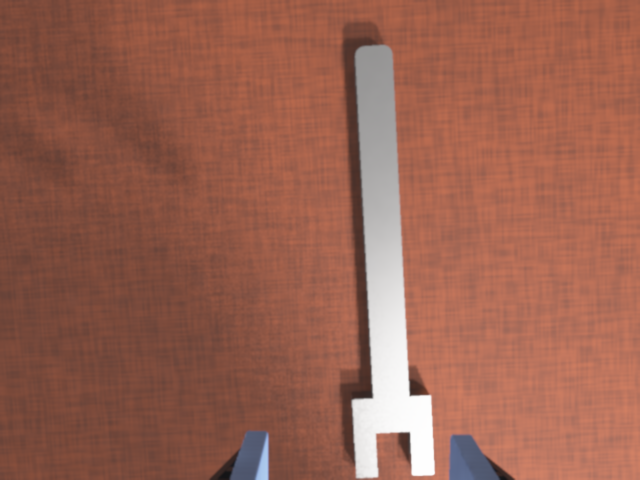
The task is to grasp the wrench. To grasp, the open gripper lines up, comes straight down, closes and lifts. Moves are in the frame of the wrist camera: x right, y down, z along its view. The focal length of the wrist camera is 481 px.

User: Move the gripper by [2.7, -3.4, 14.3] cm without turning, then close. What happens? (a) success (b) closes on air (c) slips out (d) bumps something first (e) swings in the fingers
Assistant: a

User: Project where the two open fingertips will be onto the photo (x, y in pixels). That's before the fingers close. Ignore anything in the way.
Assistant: [340, 287] and [429, 288]

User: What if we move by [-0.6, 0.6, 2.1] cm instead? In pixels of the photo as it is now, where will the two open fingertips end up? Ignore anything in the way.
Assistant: [256, 445] and [413, 448]

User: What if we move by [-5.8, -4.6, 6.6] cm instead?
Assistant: [147, 275] and [269, 277]

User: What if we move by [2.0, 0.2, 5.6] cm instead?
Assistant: [332, 398] and [460, 400]
